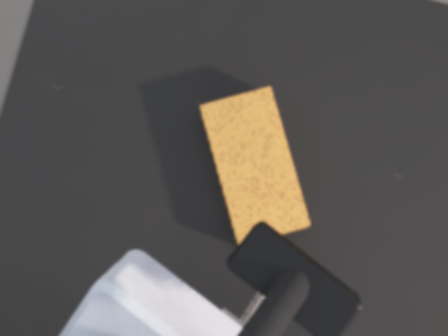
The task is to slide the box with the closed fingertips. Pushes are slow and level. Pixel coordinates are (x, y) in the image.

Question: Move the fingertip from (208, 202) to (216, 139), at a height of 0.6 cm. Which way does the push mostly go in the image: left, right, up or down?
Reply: up

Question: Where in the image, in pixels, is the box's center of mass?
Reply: (254, 167)

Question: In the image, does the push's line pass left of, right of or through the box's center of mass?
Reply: Left of it

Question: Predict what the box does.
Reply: It slides, and turns clockwise by about 10° (seen from above).
